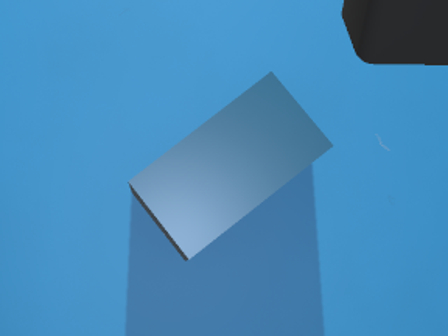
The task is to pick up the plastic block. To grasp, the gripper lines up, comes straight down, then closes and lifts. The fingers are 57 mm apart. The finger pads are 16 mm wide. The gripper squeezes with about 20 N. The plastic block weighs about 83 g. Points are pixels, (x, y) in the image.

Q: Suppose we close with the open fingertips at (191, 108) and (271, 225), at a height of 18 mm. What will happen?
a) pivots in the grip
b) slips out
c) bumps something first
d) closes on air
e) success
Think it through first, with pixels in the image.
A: Way in: clear.
The fingers overlap it by 19 mm from their tips.
Width at the pads: 37 mm
Once gripped, the pads press on it about 5° from head-on.
Weight: about 83 g
Center of mass: (226, 170), 3 mm horizontally from the middle of where it's gripped
The pads can hold that.
Answer: e
